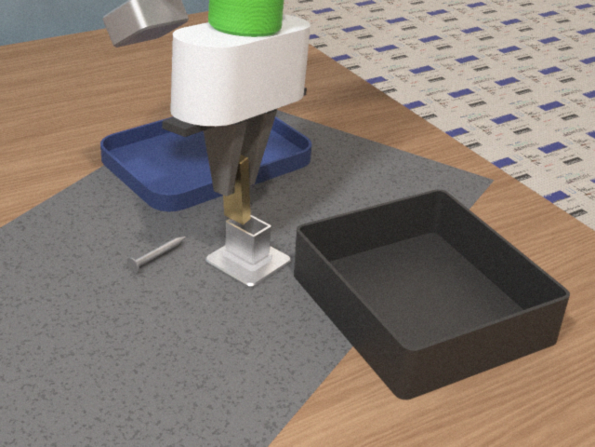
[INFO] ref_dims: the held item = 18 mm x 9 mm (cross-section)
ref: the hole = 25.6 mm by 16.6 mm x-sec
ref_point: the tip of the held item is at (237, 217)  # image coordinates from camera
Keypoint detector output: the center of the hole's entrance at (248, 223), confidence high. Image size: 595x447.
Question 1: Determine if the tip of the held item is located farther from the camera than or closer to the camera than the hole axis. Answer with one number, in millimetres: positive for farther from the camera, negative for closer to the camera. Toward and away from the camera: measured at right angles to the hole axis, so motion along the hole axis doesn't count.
6.2
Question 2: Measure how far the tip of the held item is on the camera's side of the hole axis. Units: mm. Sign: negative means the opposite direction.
-6.2
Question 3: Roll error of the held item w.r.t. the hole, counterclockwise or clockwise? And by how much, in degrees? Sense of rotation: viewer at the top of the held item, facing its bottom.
counterclockwise, 4°
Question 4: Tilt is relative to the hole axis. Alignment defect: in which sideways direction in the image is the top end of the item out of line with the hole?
Left
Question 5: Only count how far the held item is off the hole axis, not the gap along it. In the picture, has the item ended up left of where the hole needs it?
Yes
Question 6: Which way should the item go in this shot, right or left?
It should go right.
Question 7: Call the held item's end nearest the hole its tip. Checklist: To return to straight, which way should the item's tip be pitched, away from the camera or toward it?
The tip should be pitched 8° toward the camera.
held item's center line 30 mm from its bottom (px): (235, 186)
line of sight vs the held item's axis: 49°
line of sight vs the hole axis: 56°
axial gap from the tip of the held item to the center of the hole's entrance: 1.1 mm
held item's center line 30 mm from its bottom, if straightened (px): (238, 183)
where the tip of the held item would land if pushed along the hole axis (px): (237, 218)
